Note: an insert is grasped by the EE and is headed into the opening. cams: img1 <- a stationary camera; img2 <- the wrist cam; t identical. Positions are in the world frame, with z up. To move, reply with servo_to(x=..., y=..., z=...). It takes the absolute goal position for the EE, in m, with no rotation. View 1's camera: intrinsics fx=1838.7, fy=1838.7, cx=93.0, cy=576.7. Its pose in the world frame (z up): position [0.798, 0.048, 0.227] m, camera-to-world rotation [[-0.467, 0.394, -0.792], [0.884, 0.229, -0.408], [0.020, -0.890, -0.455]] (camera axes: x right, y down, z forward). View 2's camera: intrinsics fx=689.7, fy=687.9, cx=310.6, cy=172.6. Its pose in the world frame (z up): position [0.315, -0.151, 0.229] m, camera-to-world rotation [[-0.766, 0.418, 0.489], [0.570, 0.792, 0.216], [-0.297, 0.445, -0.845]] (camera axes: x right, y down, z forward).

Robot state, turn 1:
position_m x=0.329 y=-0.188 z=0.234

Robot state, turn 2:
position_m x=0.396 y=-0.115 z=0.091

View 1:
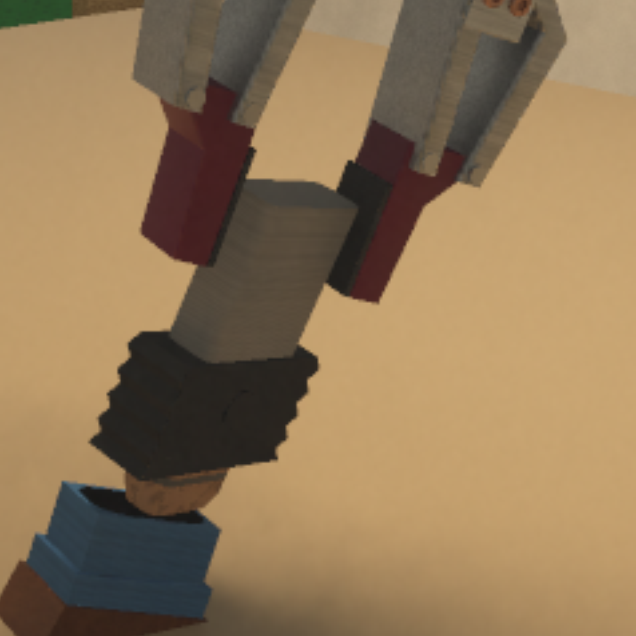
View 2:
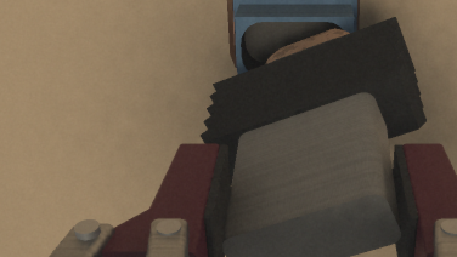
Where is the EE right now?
x=0.396 y=-0.115 z=0.091
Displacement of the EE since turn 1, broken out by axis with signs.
x=0.067 y=0.073 z=-0.143
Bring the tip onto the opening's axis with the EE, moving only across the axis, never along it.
servo_to(x=0.400, y=-0.119, z=0.093)
